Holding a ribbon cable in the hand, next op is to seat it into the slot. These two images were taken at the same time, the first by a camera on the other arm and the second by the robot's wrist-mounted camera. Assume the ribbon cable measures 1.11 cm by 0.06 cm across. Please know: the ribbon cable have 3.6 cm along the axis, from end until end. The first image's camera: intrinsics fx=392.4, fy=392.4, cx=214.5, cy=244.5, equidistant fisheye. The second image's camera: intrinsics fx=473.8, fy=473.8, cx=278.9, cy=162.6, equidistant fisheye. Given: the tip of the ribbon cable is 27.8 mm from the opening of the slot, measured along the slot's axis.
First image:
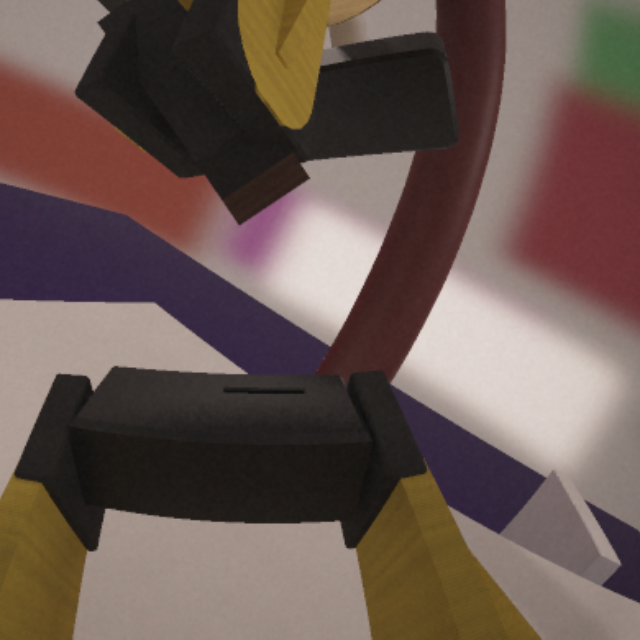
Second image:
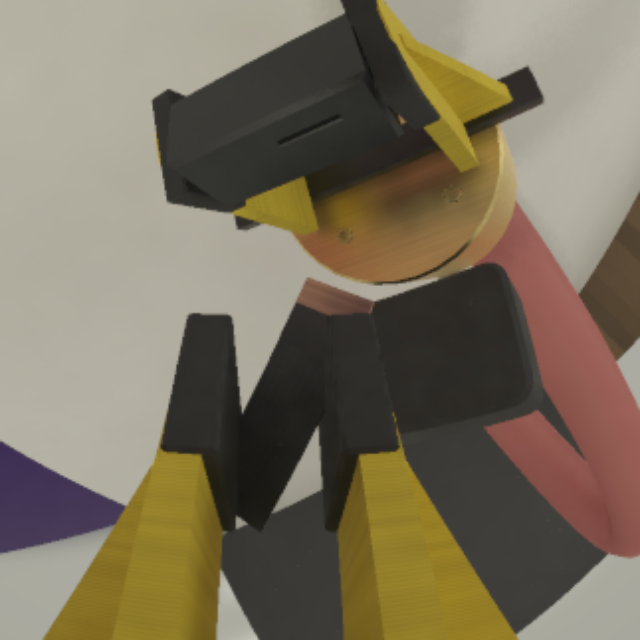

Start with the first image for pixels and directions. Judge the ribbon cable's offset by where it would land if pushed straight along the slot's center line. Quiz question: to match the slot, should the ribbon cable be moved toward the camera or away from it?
Away from it

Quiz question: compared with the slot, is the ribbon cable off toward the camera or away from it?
Toward it

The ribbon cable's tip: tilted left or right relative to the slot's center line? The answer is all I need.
right

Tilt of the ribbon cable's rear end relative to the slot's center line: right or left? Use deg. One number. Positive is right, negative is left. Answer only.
-35

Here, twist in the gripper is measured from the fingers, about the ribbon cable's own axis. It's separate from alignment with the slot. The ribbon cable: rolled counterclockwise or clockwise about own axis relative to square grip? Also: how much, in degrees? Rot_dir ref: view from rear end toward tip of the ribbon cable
counterclockwise, 32°
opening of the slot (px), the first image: [264, 390]
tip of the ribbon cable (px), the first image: [274, 201]
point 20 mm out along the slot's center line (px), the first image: [271, 259]
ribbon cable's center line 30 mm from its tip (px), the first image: [149, 28]
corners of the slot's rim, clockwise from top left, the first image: [225, 387], [303, 388], [304, 393], [225, 391]
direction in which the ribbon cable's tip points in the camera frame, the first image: [0.56, 0.83, 0.05]
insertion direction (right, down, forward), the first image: [-0.01, 0.99, 0.14]
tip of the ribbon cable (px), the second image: [339, 289]
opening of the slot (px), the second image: [308, 131]
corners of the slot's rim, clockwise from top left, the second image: [276, 142], [338, 115], [341, 119], [280, 146]
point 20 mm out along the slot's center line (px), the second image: [326, 236]
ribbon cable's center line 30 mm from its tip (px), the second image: [249, 476]
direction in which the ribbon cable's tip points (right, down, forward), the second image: [0.42, -0.86, 0.29]
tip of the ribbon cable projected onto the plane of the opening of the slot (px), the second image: [313, 135]
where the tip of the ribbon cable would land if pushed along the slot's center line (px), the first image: [266, 396]

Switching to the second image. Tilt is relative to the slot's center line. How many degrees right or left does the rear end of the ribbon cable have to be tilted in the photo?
33° right.

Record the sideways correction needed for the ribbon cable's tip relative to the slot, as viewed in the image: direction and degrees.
Left, 33°
